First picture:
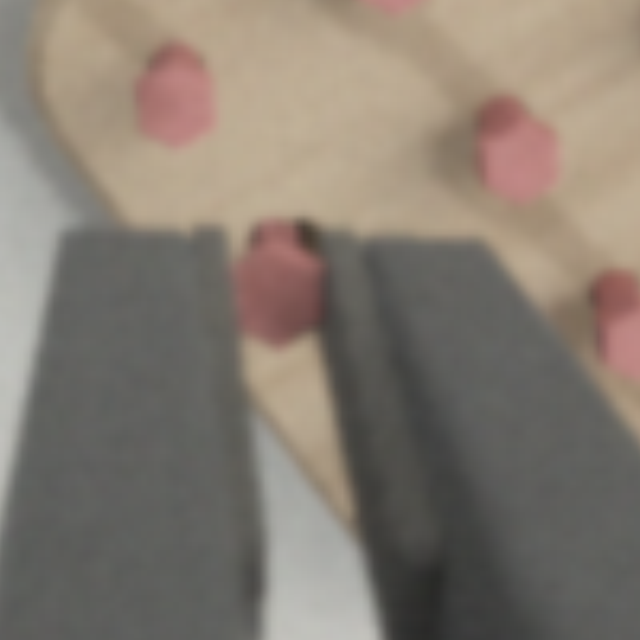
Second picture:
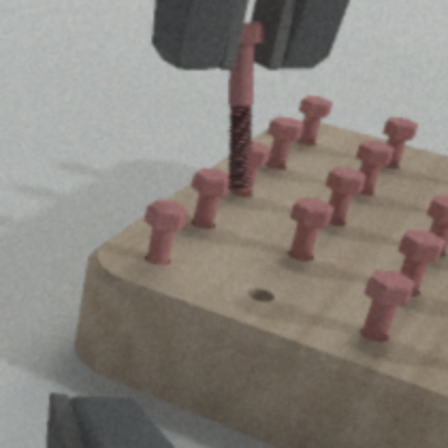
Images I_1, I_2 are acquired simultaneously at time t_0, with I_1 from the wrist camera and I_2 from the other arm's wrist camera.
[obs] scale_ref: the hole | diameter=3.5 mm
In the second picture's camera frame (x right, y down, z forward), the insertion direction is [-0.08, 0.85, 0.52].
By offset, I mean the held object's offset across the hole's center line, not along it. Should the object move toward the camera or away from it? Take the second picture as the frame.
toward
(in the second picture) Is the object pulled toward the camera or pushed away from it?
pushed
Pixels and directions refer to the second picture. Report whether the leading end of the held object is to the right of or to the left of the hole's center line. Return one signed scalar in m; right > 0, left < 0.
-0.006
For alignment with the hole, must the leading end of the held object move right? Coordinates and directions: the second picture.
Yes
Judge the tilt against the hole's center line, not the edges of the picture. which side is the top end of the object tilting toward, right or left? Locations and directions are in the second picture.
left
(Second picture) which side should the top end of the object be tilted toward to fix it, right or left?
right
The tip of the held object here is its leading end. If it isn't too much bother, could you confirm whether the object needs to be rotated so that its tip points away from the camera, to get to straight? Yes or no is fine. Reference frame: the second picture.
Yes
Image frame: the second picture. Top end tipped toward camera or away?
away
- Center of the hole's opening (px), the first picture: (300, 242)
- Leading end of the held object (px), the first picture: (272, 241)
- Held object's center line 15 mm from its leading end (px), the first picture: (275, 283)
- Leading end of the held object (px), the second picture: (239, 189)
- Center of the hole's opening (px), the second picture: (260, 295)
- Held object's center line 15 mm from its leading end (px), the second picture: (241, 63)
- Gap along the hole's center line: 0.012 m
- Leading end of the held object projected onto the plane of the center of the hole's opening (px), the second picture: (219, 276)
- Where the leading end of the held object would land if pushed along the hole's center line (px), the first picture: (263, 162)
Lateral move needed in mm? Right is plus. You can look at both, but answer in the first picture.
2 mm
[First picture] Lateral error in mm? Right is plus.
-2 mm
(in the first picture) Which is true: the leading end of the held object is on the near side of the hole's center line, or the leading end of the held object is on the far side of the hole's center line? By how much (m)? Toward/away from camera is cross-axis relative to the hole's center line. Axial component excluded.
Near side, 0.006 m
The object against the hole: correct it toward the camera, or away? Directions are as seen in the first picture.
away
